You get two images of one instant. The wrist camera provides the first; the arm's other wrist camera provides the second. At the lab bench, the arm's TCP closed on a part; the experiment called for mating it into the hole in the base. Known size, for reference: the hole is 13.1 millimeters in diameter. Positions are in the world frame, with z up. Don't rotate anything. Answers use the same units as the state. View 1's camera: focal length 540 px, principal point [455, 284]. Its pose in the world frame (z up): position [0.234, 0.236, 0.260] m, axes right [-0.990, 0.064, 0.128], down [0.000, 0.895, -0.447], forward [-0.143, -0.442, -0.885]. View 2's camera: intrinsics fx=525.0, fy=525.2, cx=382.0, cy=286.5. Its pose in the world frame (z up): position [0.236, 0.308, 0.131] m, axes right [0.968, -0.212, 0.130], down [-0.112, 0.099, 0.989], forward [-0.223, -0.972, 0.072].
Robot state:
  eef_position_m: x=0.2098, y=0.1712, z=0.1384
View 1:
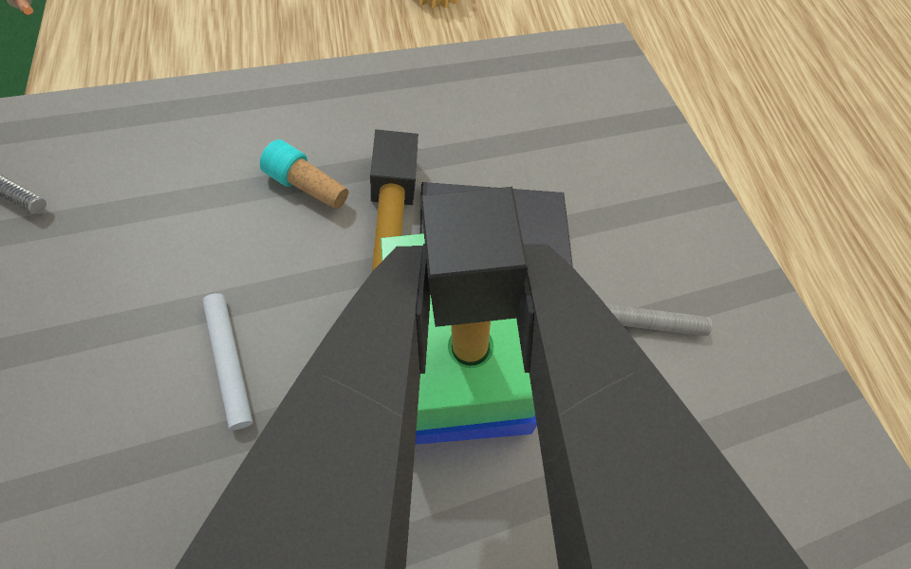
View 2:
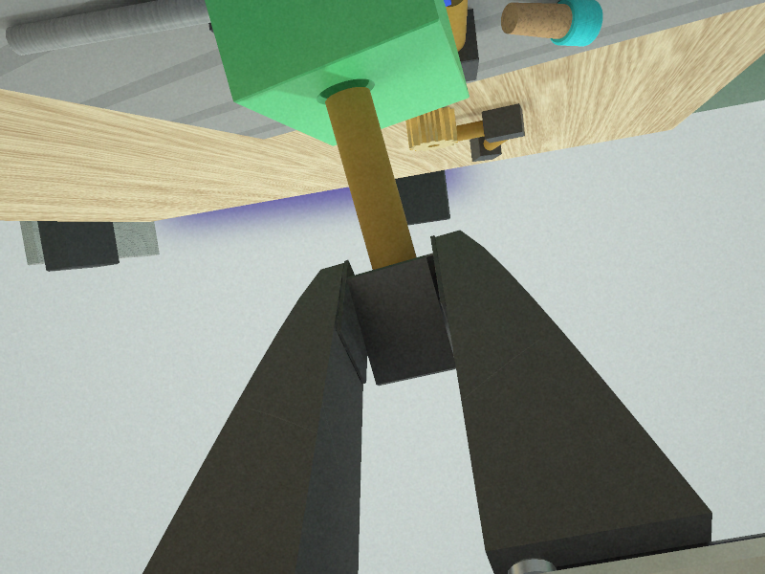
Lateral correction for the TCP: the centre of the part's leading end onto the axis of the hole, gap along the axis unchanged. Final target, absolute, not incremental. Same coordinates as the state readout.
x=0.2096, y=0.1712, z=0.1384
